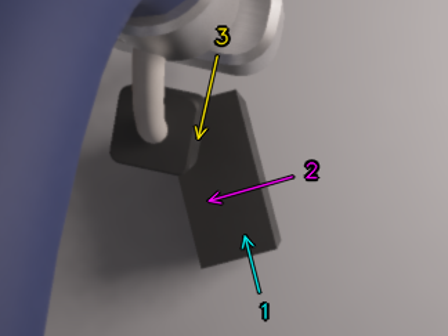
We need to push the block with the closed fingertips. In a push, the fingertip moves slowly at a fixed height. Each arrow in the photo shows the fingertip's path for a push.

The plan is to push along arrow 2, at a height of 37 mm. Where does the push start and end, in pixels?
From (292, 176) to (209, 200)

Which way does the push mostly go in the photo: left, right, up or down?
left

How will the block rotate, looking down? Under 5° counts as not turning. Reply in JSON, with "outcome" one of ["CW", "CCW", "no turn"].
{"outcome": "CW"}
